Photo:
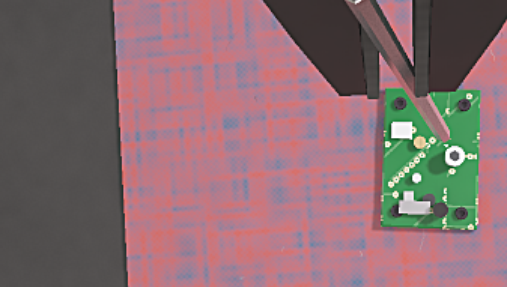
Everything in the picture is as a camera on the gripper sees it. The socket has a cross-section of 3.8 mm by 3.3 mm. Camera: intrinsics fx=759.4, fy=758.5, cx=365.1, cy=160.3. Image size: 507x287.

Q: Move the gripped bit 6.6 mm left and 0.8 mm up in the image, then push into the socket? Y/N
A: No. That move goes the wrong way. Tilt the gripped bit's top 9.9° right and 7.7° down in the image, pivoting on its tip. Twist it 4.1° clockwise, as seen from its top. Shift the gripped bit 6.6 mm right and 0.8 mm up in the image. Then push it straight in.
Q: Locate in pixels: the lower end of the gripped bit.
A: (443, 135)
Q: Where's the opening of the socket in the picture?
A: (454, 155)
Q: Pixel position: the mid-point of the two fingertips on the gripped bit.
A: (396, 71)
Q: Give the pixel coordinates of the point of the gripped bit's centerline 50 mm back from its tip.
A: (402, 68)
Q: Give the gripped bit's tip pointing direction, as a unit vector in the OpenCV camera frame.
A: [0.24, 0.19, 0.95]
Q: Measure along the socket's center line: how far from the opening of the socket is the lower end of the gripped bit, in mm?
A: Hard to tell from nearly end-on: roughly 59 to 86 mm. A side view would help.
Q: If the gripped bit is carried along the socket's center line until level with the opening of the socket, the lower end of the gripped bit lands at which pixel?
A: (434, 158)
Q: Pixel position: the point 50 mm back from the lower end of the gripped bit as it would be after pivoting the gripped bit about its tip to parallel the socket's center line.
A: (454, 106)
